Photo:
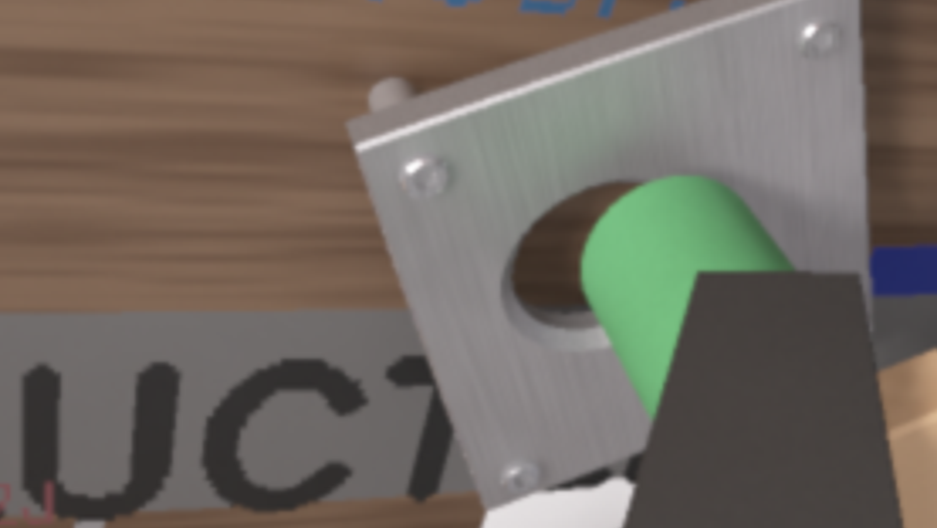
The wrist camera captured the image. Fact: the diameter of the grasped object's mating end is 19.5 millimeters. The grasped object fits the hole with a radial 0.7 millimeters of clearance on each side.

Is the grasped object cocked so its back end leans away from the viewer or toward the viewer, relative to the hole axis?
toward
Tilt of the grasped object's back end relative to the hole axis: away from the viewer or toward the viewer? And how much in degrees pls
10° toward
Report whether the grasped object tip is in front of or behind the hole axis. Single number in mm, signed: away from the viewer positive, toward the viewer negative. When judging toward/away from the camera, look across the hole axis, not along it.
-3
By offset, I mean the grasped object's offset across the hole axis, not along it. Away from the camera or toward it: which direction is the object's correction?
Away from the camera.
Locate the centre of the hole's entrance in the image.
(607, 268)
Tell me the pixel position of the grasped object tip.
(671, 258)
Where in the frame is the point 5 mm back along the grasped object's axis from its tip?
(686, 283)
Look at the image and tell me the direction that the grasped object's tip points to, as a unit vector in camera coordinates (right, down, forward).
[-0.41, -0.46, 0.79]
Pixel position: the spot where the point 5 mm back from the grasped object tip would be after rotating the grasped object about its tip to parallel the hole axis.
(689, 289)
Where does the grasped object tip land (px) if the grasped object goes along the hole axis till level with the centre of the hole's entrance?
(649, 222)
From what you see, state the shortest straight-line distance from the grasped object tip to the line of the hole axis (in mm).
7
